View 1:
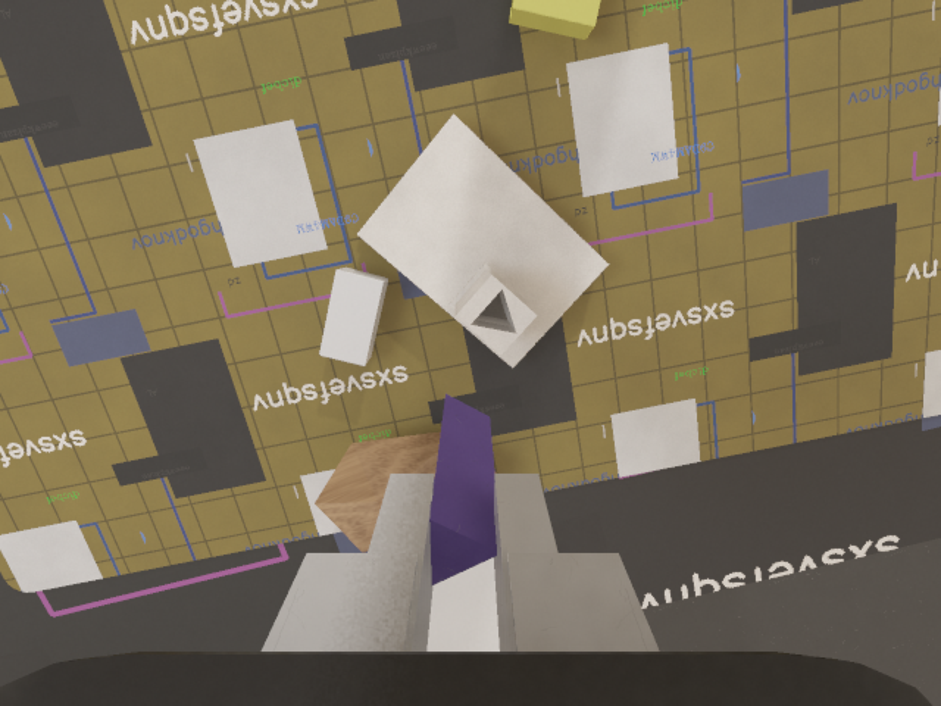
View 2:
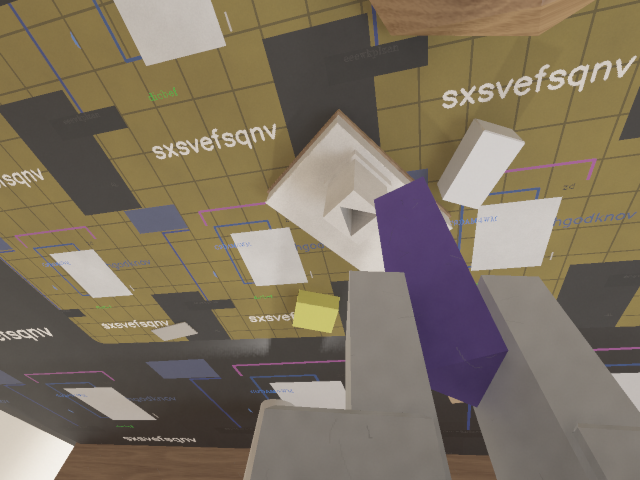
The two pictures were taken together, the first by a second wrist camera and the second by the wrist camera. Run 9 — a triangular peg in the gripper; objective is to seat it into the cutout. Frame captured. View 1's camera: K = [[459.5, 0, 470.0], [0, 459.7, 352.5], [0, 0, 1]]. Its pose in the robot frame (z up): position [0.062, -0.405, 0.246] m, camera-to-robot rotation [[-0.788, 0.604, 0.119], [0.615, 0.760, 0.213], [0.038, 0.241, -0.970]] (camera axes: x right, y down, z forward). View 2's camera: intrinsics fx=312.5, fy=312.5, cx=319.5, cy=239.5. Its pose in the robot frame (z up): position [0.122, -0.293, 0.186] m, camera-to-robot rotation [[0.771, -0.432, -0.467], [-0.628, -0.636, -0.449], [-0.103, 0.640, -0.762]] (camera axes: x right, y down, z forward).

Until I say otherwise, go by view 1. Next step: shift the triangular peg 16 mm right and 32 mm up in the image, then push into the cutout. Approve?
No. Tilt the triangular peg's back end 2 deg right and 4 deg up in the image, pivoting on its leading end. Roll it 42 deg clockwise, as seen from its back end. Then make that move, and push it straight in.
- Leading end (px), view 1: [460, 416]
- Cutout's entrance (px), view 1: [496, 315]
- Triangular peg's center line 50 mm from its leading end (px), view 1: [456, 501]
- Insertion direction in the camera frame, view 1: [-0.04, -0.24, 0.97]
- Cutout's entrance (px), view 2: [356, 219]
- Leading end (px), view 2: [403, 200]
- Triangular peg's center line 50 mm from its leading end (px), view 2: [436, 303]
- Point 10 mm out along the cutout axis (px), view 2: [356, 231]
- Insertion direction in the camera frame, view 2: [0.10, -0.64, 0.76]
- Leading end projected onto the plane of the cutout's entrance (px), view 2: [396, 161]
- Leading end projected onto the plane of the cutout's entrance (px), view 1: [459, 389]
